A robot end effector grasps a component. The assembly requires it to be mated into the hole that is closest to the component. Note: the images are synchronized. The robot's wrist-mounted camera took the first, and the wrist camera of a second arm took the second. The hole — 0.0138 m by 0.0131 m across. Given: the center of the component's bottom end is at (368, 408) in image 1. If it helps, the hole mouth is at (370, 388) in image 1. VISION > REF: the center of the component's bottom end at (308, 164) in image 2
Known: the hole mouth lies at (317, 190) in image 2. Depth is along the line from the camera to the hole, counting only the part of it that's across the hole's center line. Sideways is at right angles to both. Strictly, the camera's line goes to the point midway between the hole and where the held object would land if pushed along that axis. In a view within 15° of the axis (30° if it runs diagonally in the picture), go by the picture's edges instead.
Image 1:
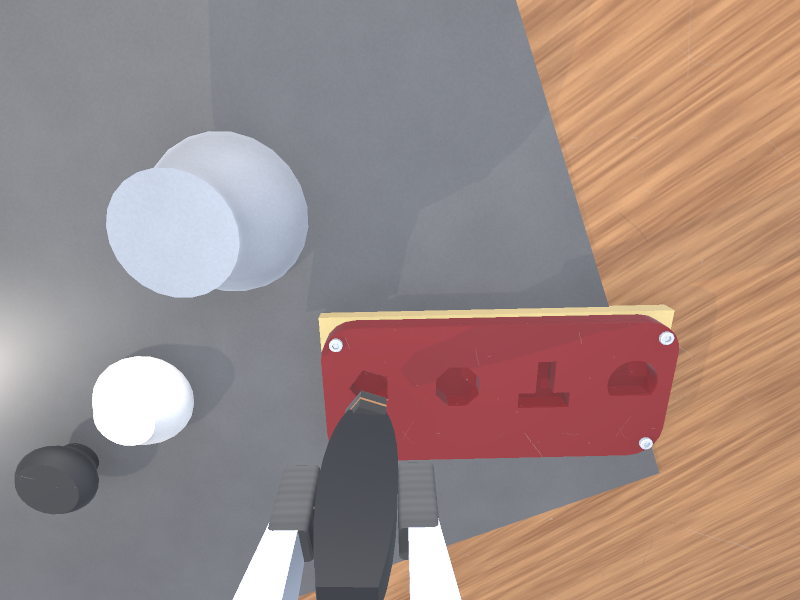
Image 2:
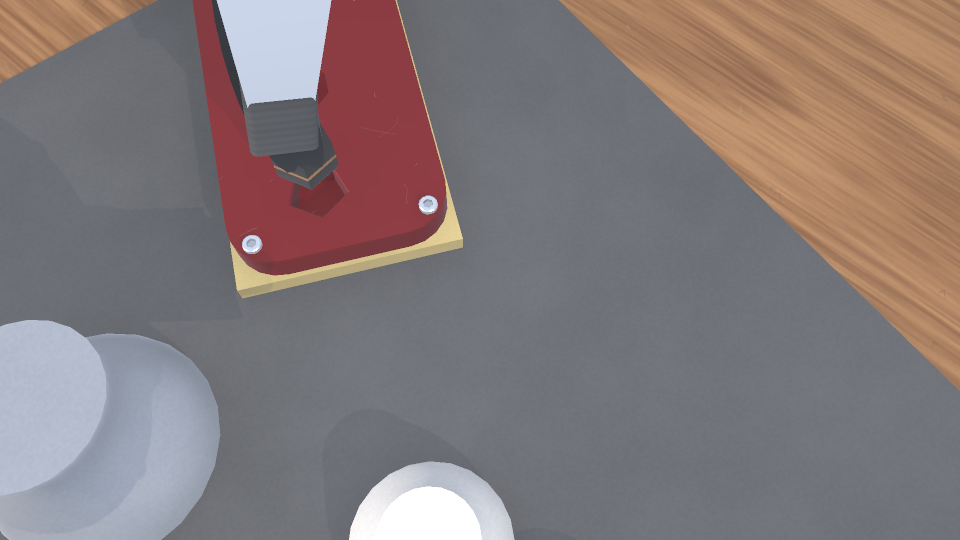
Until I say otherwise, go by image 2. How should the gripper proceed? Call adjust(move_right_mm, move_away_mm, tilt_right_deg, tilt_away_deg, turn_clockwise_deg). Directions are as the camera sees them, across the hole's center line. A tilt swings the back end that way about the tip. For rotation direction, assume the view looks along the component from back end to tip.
adjust(0.0, 0.0, 0, 0, -3)
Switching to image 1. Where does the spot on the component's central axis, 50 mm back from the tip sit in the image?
(353, 543)
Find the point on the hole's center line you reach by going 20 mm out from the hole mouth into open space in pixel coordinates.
(366, 423)
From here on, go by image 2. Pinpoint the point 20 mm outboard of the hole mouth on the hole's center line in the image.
(300, 144)
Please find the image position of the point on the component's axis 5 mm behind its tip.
(303, 152)
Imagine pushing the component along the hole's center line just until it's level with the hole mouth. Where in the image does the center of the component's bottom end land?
(317, 190)
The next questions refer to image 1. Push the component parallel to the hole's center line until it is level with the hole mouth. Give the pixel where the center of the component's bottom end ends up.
(370, 389)
